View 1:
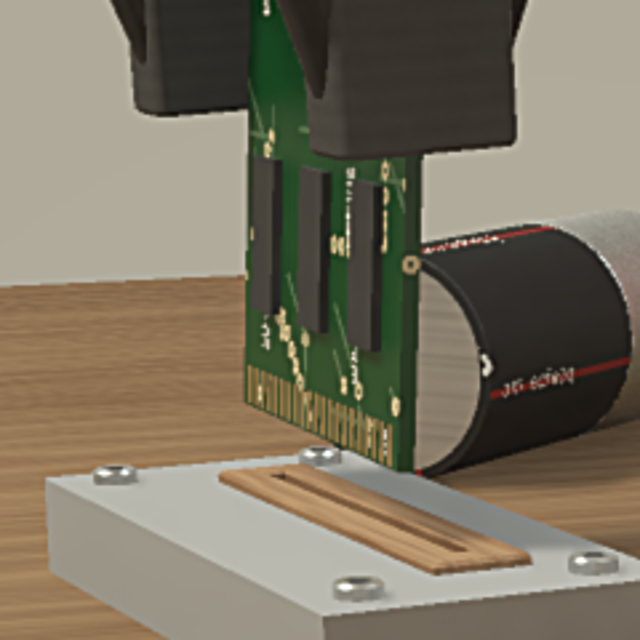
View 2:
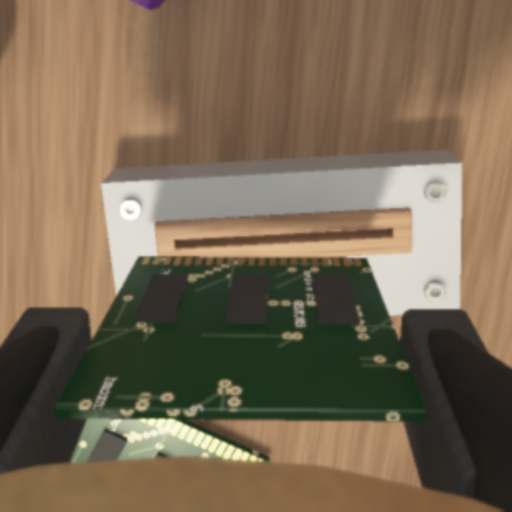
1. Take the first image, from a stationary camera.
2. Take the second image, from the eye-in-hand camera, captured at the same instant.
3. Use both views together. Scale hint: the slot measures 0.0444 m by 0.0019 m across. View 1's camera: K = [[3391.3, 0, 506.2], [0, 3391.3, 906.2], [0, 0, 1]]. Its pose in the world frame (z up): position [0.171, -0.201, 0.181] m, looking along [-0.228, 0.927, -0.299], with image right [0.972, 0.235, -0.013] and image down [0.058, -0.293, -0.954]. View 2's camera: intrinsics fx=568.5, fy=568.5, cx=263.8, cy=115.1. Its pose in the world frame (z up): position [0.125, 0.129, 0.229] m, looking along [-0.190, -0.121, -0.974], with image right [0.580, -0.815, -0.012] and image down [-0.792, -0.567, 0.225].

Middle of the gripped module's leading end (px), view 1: (324, 436)
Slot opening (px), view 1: (365, 508)
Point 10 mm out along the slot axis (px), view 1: (362, 400)
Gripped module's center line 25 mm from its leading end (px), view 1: (329, 163)
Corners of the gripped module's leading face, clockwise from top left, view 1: (244, 404), (260, 404), (413, 473), (396, 473)
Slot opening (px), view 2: (283, 238)
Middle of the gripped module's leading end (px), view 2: (252, 260)
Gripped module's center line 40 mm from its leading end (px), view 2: (241, 396)
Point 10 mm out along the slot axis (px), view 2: (284, 262)
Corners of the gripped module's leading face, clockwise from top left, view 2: (140, 255), (365, 256), (364, 264), (140, 263)
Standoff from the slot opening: 6 mm
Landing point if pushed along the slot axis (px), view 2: (253, 246)
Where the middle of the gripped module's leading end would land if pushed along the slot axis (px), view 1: (325, 499)
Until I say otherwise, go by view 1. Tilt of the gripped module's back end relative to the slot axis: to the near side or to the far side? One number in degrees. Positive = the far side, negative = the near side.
1
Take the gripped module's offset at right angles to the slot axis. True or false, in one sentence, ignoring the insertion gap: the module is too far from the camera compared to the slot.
True, it is too far from the camera.
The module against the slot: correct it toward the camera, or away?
toward the camera
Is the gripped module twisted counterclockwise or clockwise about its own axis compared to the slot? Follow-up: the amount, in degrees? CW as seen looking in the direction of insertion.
Clockwise, 4°
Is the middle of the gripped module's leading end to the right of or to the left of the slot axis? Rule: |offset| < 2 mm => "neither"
Left
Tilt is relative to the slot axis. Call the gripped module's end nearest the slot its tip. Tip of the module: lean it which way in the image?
Right
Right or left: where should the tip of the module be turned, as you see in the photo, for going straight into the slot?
right
